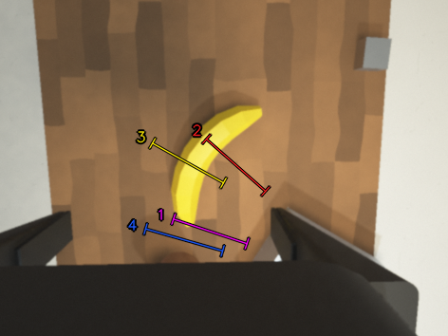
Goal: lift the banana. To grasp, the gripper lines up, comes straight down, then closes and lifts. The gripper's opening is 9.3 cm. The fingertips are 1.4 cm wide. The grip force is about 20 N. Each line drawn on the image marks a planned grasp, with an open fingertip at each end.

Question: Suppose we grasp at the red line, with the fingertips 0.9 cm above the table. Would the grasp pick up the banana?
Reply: No
